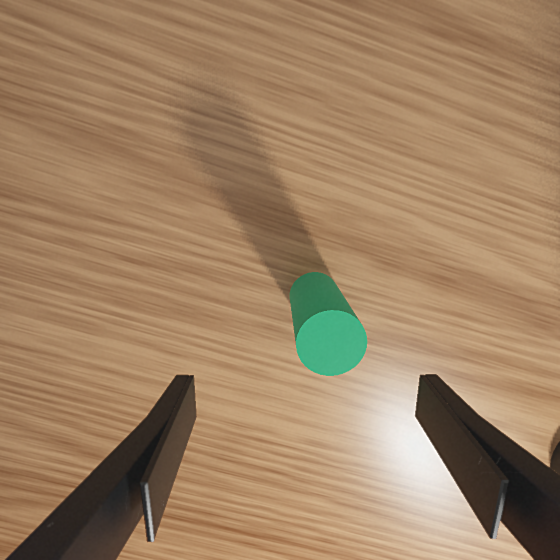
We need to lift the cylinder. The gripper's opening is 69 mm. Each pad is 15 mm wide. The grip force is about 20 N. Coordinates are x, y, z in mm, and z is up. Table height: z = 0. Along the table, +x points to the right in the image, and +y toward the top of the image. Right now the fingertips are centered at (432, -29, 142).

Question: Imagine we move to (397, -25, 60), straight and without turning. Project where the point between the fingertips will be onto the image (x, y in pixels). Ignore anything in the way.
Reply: (229, 301)

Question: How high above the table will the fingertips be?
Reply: 60 mm

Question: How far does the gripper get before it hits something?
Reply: About 68 mm

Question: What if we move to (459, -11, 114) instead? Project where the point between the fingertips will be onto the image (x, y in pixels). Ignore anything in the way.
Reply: (373, 310)

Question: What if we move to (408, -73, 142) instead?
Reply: (234, 509)

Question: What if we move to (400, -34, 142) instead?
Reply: (206, 409)

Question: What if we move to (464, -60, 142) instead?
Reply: (400, 475)

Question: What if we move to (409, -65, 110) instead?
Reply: (245, 428)

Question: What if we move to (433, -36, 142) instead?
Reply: (310, 413)

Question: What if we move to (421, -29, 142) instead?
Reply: (273, 395)

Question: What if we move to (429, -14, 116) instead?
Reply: (295, 319)
